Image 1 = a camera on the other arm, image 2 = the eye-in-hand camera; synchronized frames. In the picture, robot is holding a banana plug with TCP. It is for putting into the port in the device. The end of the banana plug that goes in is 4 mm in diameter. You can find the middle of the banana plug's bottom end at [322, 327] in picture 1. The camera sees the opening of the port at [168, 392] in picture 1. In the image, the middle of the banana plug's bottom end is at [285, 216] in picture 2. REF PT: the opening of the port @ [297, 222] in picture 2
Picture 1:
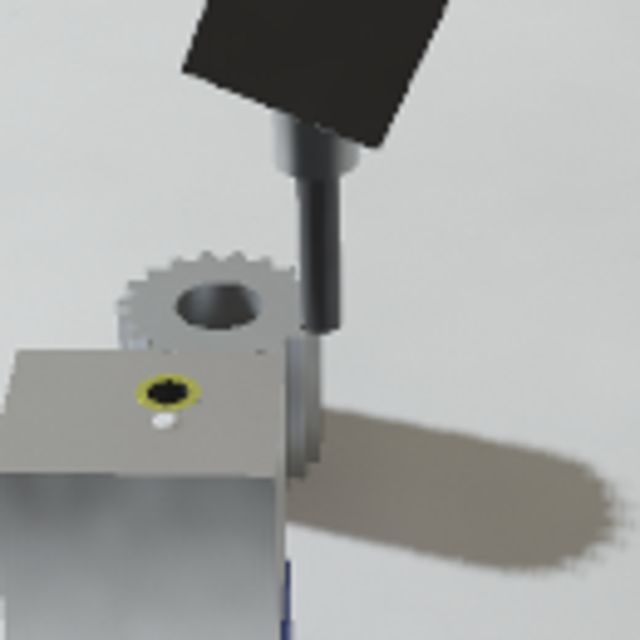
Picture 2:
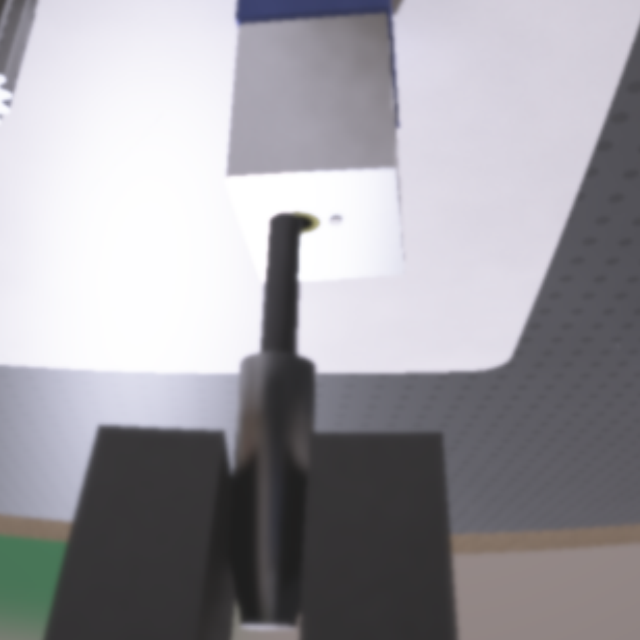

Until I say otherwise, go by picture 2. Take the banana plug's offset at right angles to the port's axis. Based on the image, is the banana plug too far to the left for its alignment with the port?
Yes

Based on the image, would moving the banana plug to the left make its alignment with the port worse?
Yes

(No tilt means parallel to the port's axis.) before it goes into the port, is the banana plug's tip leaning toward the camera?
yes

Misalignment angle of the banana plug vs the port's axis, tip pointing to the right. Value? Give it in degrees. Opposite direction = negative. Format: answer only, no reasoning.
1

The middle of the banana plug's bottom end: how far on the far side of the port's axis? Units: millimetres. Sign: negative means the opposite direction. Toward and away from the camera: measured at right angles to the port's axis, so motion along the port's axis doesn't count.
-15

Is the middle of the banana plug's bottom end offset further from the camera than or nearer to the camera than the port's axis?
nearer
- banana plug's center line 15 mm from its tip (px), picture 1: [317, 188]
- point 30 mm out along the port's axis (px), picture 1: [155, 122]
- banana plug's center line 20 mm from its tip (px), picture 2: [277, 383]
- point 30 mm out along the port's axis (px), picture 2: [294, 440]
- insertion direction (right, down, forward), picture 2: [-0.02, -0.79, 0.61]
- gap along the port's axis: 9 mm
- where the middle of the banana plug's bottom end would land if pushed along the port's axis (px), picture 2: [287, 155]
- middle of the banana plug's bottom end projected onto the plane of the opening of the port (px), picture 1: [322, 400]

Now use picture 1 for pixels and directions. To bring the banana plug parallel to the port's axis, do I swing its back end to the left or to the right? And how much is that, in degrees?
2° right
